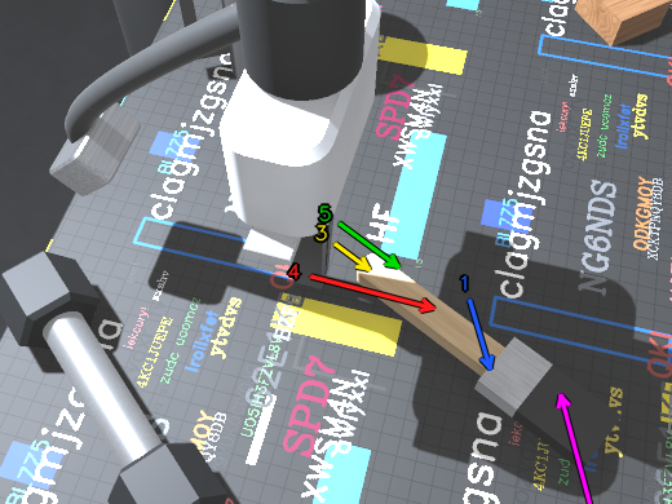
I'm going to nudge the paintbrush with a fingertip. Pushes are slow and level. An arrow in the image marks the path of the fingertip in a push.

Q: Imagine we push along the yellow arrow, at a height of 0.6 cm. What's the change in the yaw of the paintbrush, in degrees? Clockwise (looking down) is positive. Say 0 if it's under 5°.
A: 0
